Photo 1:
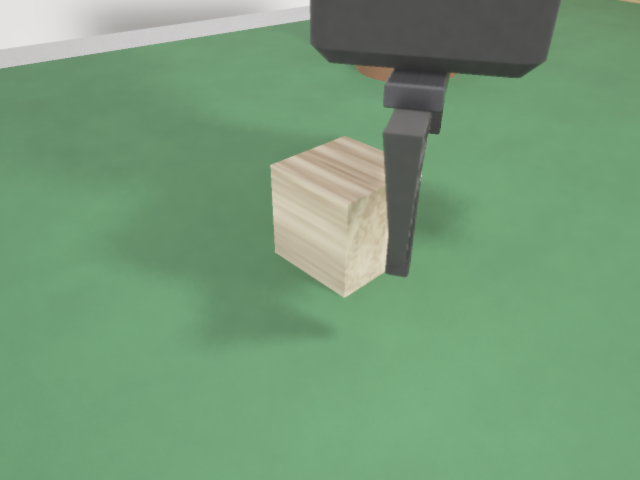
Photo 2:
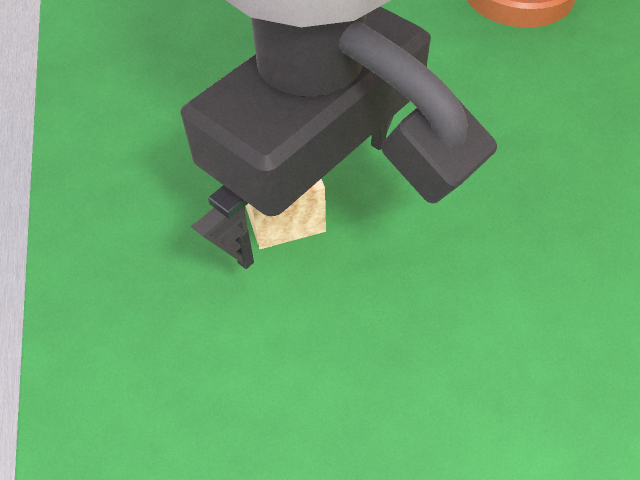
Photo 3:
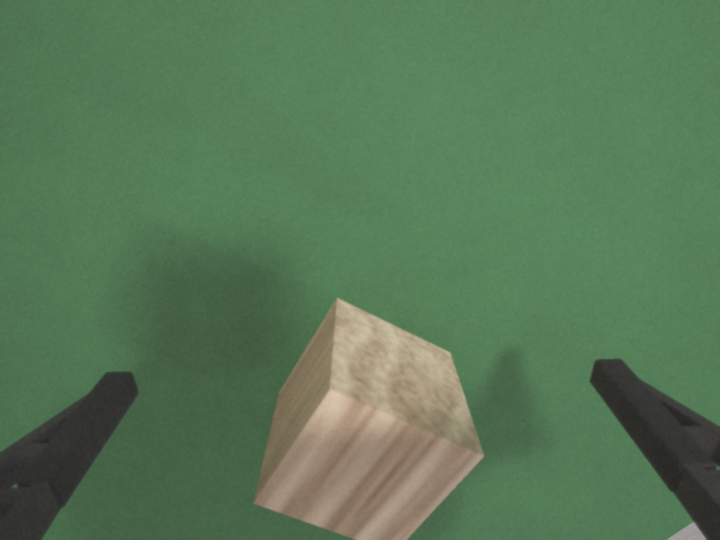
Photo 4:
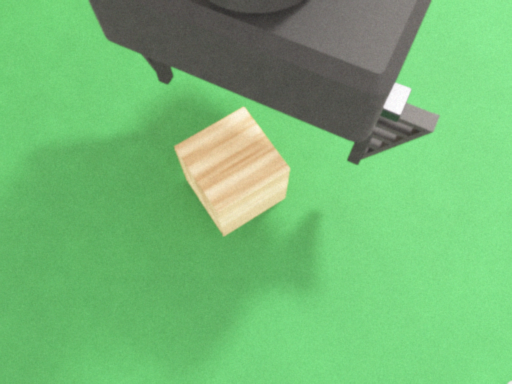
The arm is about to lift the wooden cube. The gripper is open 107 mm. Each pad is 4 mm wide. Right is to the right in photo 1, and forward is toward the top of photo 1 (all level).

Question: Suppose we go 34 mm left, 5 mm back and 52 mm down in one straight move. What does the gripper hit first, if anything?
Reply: The table
